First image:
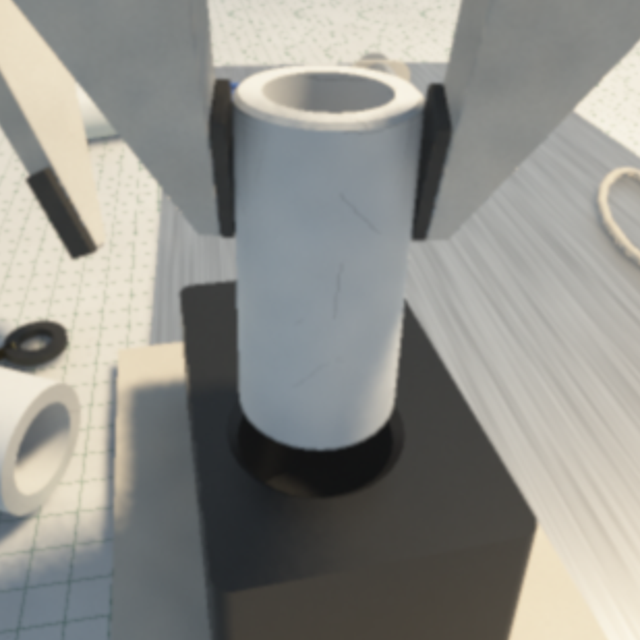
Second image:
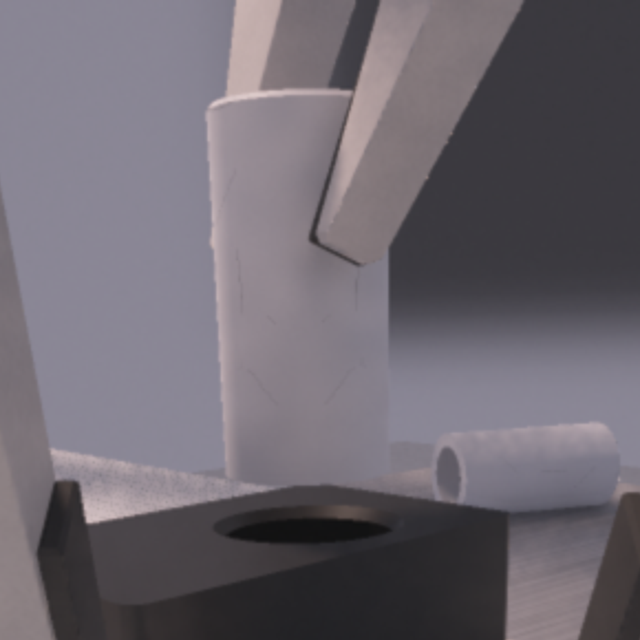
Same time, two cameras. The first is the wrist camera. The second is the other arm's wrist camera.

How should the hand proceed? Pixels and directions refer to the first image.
It's lined up and straight, so push it straight in.

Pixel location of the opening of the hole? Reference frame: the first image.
(315, 425)

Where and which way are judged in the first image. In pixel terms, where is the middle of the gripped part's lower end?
(316, 390)

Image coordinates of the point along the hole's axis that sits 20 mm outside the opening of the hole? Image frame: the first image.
(319, 341)

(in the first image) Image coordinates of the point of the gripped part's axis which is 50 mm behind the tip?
(326, 137)

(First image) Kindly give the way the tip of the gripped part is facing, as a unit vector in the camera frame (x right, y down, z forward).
[-0.02, 0.89, 0.45]

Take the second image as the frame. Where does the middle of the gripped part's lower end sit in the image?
(308, 471)

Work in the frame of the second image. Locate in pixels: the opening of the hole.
(308, 523)

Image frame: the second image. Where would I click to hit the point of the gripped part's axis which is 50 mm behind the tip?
(298, 156)

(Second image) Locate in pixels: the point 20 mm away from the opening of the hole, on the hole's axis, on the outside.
(304, 407)

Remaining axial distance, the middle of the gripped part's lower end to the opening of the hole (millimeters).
9 mm

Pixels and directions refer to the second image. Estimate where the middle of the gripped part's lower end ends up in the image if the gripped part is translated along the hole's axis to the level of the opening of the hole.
(309, 523)

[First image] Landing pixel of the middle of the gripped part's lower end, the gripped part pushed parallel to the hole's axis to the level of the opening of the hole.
(315, 426)

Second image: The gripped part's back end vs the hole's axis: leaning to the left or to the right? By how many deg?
0.0°
